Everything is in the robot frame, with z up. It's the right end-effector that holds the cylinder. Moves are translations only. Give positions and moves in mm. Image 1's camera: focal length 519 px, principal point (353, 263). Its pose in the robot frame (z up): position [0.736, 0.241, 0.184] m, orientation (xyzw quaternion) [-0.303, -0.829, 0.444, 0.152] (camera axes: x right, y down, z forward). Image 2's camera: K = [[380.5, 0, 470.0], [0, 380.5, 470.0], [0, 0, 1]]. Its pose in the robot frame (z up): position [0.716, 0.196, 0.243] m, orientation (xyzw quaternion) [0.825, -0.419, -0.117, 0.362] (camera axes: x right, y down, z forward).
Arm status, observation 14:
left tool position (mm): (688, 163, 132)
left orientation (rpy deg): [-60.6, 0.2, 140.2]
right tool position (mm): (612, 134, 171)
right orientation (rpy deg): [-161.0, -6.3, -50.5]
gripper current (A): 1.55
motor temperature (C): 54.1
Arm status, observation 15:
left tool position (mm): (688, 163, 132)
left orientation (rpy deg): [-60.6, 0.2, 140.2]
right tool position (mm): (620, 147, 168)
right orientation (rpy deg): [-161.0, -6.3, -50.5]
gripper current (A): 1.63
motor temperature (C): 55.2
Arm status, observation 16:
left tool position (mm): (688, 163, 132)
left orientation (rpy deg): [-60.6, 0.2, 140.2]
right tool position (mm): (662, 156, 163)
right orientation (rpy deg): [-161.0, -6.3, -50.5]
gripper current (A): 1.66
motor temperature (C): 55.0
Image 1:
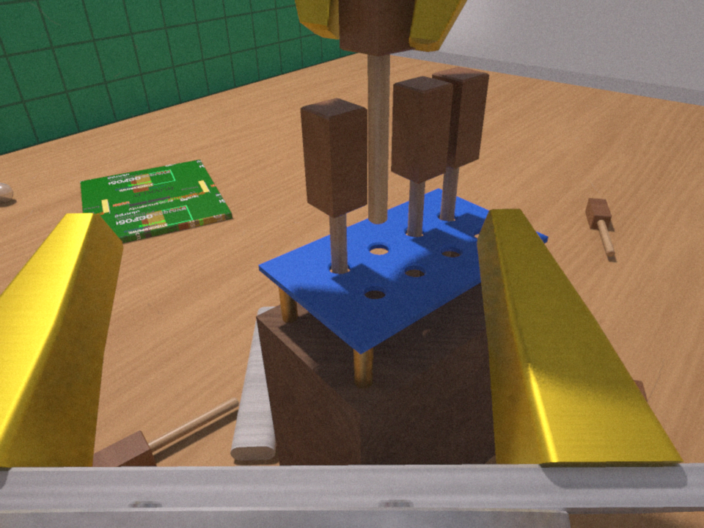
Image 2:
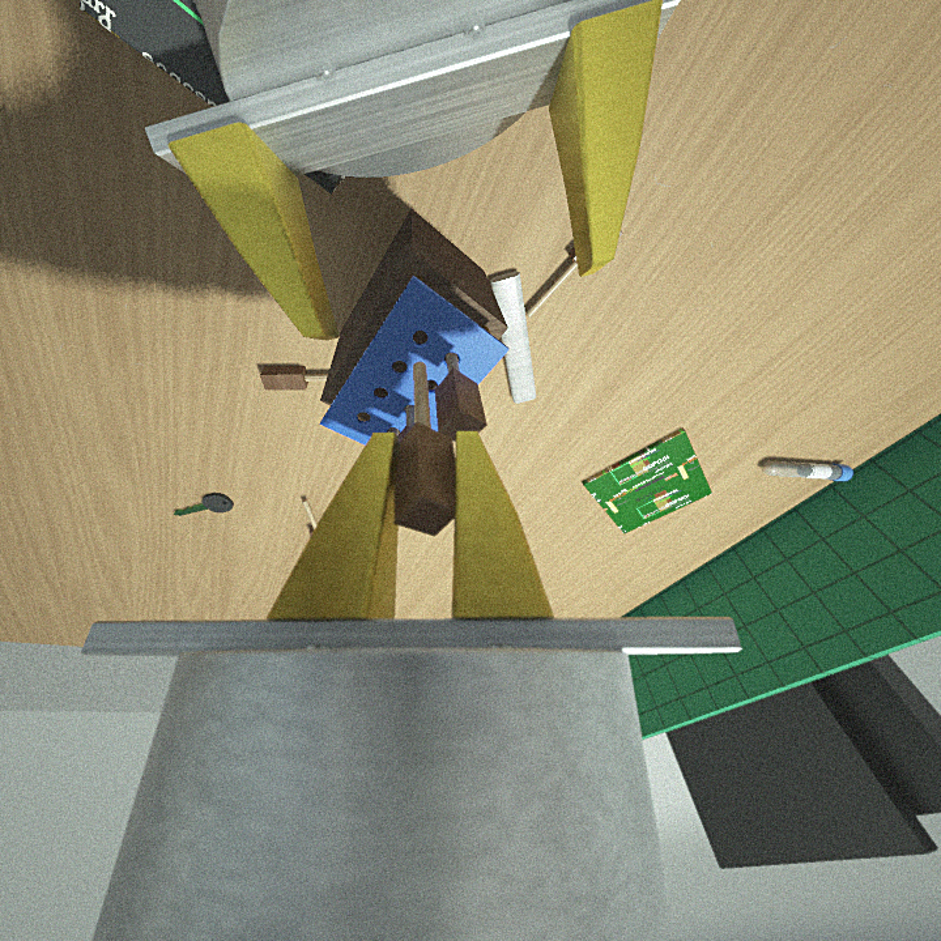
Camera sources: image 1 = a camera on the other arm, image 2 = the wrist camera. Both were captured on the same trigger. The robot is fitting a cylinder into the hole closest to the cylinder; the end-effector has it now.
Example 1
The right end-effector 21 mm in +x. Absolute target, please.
(683, 156, 163)
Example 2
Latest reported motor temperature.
55.0 C
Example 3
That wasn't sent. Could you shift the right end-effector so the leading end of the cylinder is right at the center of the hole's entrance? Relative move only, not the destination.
(0, -1, -22)
